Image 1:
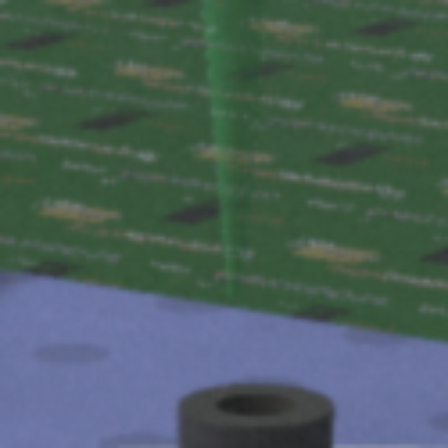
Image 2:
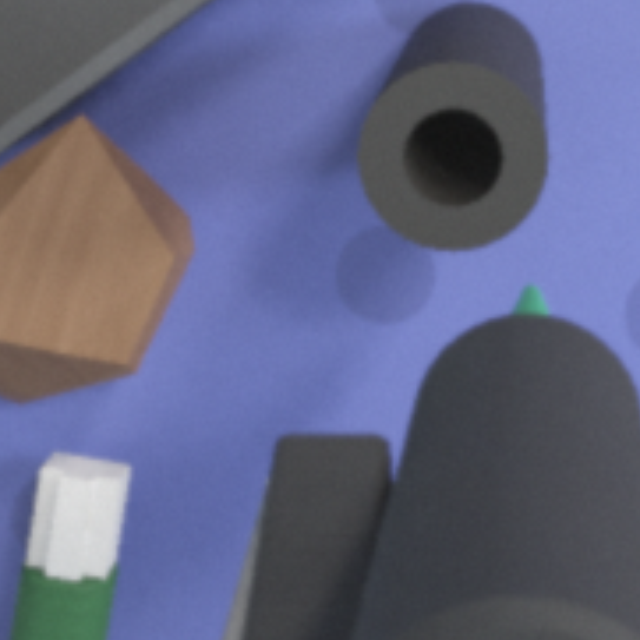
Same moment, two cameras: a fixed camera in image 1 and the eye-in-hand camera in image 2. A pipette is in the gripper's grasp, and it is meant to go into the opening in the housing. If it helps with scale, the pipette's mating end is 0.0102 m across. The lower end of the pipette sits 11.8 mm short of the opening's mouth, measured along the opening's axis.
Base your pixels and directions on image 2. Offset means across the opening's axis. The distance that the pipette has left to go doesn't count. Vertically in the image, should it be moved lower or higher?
Higher
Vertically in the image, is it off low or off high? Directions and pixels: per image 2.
Low
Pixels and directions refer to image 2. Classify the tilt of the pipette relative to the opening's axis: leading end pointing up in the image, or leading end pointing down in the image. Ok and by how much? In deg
down, 3 degrees
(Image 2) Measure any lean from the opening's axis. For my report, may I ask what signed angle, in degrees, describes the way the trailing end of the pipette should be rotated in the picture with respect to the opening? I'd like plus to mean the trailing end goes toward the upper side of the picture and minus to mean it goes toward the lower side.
-3°
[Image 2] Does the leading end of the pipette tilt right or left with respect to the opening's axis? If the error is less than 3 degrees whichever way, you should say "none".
none
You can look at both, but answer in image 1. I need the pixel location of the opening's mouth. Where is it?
(256, 404)
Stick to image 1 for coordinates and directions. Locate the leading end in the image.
(235, 293)
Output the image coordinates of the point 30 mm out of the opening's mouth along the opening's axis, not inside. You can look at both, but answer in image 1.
(259, 192)
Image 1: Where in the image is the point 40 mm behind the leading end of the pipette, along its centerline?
(234, 17)
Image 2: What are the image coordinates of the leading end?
(530, 294)
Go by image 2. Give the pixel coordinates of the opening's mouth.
(453, 157)
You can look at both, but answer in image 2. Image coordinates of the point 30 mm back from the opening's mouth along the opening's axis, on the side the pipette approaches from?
(440, 216)
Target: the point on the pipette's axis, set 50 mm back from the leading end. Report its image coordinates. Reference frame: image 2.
(527, 427)
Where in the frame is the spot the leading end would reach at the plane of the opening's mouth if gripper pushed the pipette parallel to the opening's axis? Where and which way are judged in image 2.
(530, 266)
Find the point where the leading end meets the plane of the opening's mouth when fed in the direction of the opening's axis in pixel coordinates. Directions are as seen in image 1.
(234, 374)
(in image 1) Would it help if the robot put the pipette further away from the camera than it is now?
No
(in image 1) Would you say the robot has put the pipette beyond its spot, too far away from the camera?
Yes
